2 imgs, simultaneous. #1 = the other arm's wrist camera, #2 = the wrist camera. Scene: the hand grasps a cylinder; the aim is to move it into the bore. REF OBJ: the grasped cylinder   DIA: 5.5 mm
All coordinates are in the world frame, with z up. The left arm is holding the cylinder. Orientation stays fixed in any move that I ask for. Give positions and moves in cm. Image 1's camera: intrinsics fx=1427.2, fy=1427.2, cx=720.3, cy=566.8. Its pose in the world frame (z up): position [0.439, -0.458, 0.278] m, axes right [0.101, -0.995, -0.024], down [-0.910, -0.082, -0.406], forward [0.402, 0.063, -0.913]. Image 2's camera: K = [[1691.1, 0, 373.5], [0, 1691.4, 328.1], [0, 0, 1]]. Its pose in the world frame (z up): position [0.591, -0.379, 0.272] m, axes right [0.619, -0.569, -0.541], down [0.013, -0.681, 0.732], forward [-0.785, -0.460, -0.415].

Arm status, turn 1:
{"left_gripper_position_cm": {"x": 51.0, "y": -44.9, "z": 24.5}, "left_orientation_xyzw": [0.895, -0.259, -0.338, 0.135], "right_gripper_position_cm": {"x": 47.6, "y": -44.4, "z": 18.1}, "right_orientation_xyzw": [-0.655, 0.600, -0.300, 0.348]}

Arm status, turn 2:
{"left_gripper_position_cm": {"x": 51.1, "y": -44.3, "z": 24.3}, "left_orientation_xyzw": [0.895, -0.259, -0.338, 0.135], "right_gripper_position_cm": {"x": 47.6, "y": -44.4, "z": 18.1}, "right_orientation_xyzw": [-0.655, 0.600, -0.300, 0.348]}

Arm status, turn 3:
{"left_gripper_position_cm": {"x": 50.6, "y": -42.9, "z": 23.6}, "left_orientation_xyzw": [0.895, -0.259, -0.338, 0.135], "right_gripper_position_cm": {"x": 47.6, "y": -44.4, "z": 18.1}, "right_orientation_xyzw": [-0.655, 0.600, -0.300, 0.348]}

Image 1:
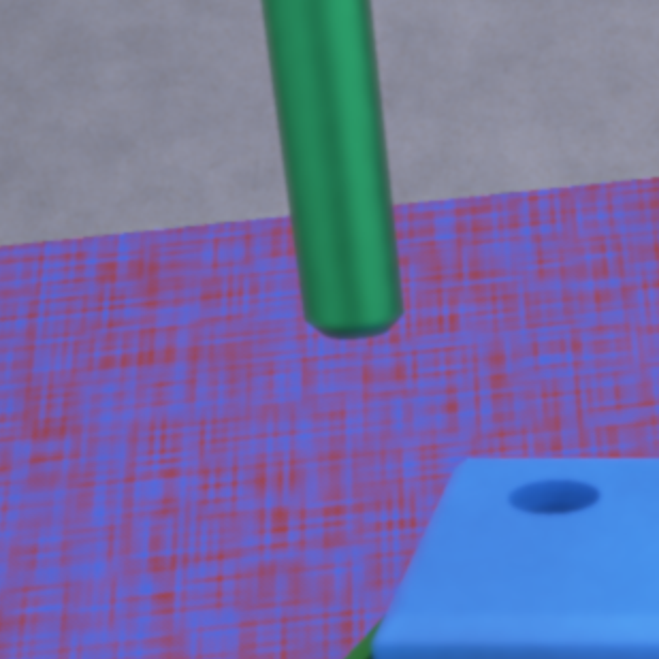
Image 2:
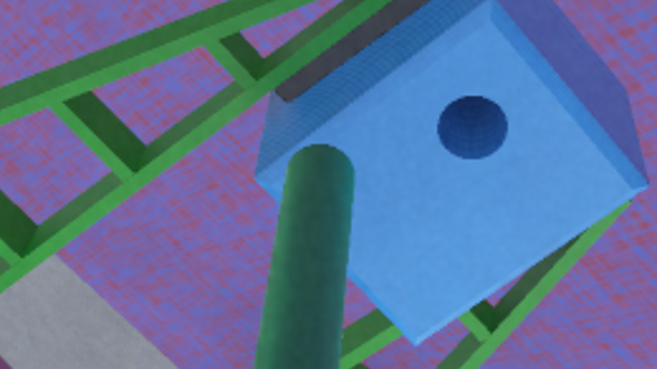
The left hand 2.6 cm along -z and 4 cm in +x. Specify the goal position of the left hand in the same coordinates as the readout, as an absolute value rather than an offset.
{"x": 54.6, "y": -42.9, "z": 21.0}

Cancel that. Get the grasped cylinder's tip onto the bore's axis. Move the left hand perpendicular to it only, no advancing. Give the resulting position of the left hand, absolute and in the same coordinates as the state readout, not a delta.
{"x": 51.3, "y": -43.8, "z": 23.0}

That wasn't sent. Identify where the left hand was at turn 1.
{"x": 51.0, "y": -44.9, "z": 24.5}
